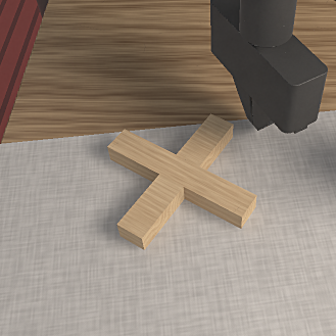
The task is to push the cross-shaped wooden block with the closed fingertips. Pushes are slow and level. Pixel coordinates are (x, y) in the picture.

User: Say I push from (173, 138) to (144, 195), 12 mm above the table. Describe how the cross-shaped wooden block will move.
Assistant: It slides, and turns counterclockwise by about 35° (seen from above).

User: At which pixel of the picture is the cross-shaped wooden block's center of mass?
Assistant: (180, 176)
